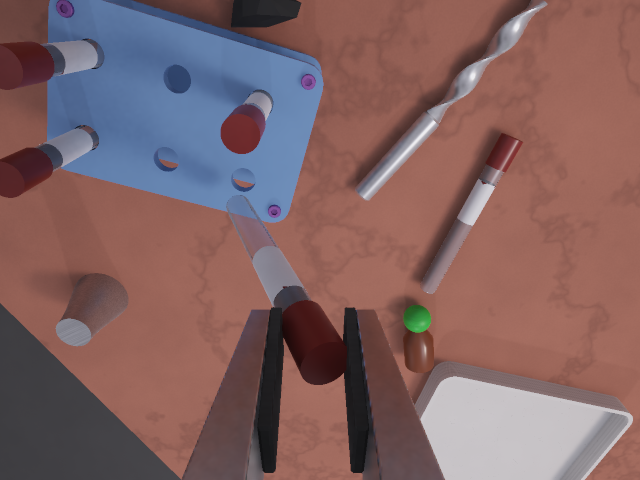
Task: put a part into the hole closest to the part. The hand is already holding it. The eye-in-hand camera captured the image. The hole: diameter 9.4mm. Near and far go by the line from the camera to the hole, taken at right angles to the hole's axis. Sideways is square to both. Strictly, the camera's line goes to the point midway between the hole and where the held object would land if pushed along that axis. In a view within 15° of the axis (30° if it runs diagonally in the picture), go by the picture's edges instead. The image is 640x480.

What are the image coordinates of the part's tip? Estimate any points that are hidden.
[237, 205]
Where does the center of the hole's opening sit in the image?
[243, 180]
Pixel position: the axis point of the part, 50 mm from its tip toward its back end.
[276, 274]
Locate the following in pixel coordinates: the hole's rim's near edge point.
[247, 169]
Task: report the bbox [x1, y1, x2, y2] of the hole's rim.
[230, 168, 255, 191]
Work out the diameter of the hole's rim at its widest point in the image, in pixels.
25 px
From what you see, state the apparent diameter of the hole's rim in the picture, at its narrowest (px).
23 px
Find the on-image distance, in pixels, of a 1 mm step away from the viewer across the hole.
2.5
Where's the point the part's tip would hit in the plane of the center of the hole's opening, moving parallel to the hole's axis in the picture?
[244, 189]
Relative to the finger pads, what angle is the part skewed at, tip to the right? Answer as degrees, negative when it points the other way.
-20
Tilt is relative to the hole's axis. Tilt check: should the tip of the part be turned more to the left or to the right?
right
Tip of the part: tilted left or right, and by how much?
Left by 18°
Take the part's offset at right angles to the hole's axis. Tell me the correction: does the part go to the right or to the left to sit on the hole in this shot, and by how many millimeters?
To the left, 1.7 millimeters
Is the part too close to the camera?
No.
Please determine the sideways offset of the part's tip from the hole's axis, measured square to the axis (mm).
3.8 mm
